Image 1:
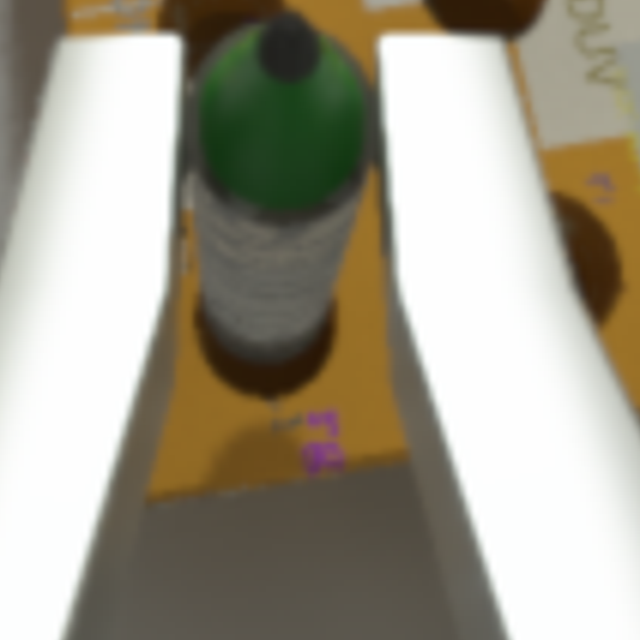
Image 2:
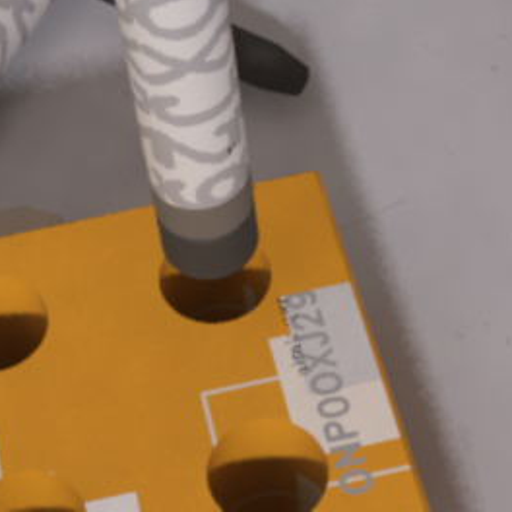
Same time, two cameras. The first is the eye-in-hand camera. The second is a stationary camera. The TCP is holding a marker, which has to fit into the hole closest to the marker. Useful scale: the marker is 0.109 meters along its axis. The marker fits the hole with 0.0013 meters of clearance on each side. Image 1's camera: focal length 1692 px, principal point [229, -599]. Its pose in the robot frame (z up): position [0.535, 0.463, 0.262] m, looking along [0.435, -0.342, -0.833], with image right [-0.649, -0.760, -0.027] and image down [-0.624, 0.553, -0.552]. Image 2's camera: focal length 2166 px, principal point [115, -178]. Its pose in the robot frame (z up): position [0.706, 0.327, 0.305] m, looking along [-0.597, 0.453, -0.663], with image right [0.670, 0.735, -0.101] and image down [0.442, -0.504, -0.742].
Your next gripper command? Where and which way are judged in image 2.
Tilt the marker's tail end 2° away from the camera, pivoting on its bottom. Shift the marker 1.6 mm away from the camera. Then slide it straight in.
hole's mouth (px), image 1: [266, 316]
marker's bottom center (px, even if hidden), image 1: [265, 291]
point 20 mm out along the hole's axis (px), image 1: [264, 298]
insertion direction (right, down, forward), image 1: [0.03, 0.55, 0.83]
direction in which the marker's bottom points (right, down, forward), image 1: [0.00, 0.59, 0.81]
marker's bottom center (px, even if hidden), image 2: [210, 241]
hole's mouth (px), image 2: [214, 276]
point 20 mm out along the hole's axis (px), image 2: [205, 192]
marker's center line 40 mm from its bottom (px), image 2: [182, 69]
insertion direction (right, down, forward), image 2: [0.10, 0.74, 0.66]
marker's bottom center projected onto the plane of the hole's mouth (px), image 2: [215, 284]
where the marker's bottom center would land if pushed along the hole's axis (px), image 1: [265, 301]
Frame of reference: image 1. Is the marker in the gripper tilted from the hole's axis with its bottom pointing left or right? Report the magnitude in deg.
left, 1°
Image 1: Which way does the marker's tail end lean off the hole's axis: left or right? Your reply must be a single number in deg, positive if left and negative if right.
-1
